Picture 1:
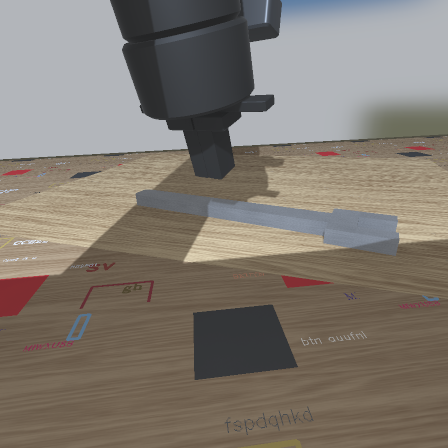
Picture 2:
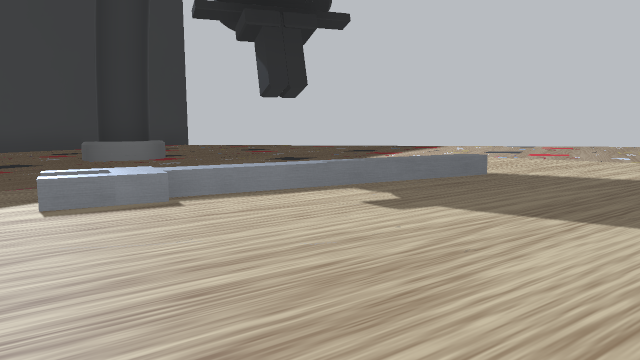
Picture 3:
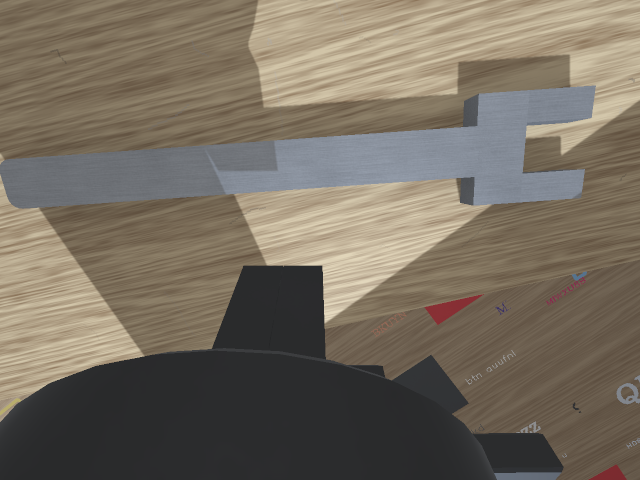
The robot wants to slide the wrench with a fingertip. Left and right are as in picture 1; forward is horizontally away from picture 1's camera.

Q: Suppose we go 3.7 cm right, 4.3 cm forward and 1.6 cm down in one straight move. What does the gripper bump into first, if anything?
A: Nothing
